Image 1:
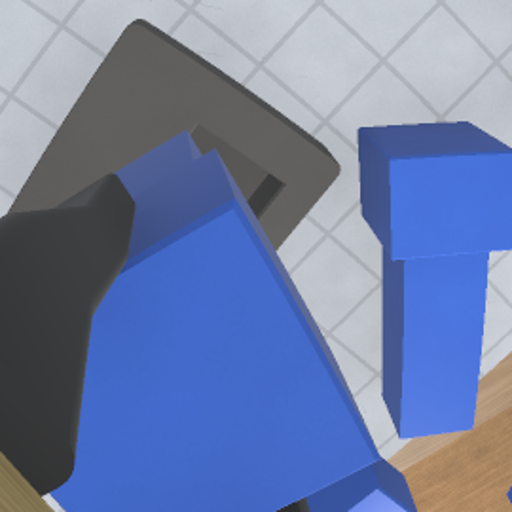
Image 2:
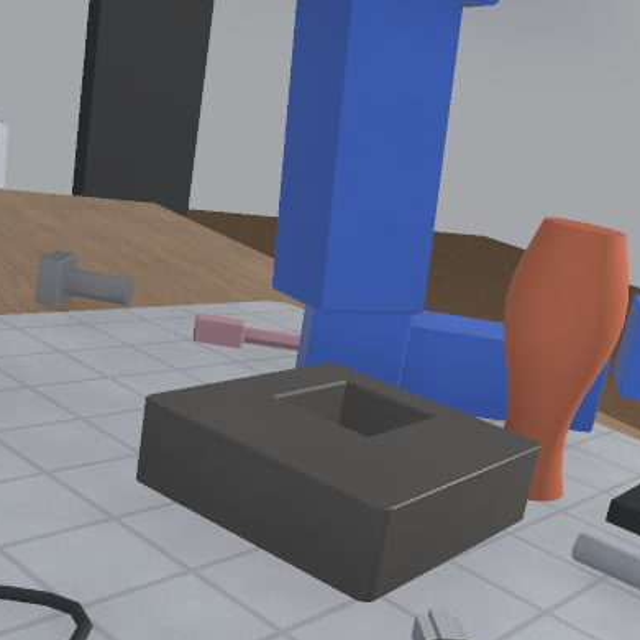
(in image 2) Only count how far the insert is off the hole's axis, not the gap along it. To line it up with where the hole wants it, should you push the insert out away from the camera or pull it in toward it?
Push out
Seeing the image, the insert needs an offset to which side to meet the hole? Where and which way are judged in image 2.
The right
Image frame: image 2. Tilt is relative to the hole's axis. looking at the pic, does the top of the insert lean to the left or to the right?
left
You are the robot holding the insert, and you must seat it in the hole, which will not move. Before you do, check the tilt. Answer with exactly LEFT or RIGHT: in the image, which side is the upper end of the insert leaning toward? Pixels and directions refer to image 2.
LEFT
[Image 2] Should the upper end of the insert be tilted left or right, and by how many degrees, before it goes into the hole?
Right, 4 degrees
